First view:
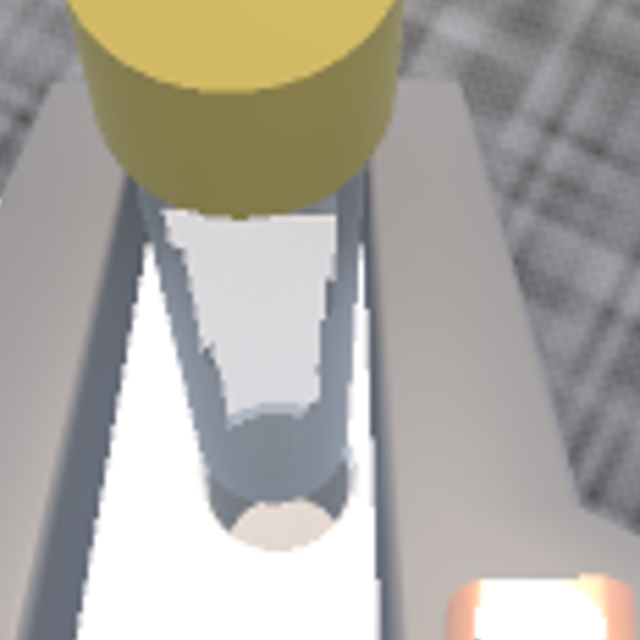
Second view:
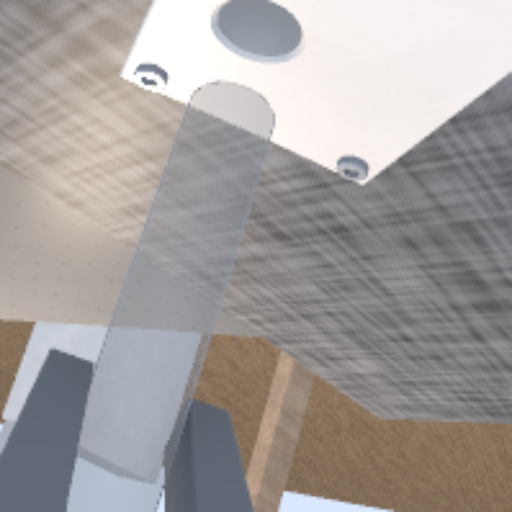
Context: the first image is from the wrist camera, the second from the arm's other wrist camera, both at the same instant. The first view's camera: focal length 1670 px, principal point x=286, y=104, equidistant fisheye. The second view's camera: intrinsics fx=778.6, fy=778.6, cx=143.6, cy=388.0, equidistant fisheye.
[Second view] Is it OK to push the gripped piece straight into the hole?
Yes. It's lined up and straight, so slide it straight in.
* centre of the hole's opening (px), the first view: x=277, y=479
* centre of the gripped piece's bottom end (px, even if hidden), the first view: x=272, y=433
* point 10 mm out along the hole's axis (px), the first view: x=274, y=452
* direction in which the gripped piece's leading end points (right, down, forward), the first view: [0.01, 0.46, 0.89]
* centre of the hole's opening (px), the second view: x=258, y=31
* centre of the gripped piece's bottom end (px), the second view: x=234, y=106
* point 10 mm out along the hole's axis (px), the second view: x=244, y=75
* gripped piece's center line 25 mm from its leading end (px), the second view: x=189, y=244
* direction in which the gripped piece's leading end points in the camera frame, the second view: [0.30, -0.92, 0.24]
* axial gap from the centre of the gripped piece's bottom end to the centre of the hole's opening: 17 mm
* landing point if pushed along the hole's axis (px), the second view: x=258, y=31
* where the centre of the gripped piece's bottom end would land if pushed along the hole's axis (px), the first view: x=277, y=480
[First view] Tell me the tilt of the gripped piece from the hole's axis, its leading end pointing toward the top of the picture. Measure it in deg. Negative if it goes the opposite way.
0
